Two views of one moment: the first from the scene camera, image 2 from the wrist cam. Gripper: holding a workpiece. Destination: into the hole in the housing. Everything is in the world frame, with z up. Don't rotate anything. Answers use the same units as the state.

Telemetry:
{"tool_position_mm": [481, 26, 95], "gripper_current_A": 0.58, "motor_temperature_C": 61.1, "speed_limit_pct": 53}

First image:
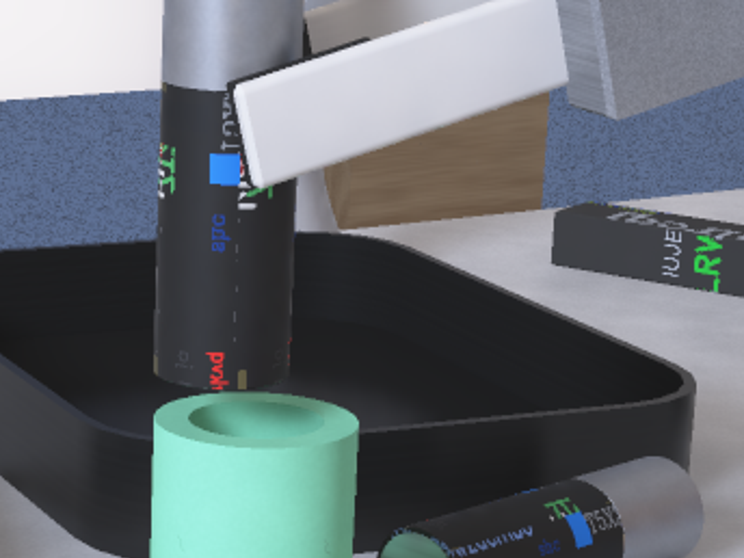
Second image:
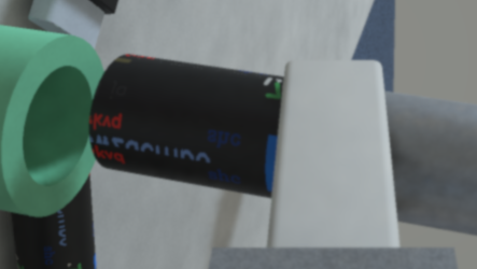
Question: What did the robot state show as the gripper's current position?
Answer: [481, 26, 95]
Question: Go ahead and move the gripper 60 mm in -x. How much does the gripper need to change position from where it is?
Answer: [-60, 0, 0]
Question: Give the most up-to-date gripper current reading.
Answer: 0.58 A
